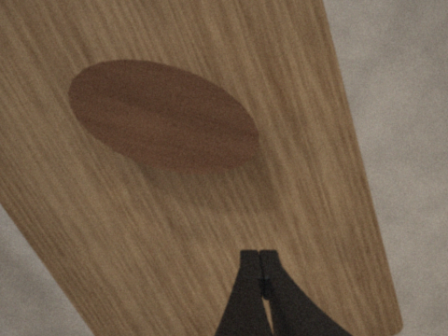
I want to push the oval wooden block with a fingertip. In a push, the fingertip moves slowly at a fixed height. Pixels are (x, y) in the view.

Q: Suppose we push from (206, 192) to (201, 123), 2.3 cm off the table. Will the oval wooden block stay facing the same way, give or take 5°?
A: No.
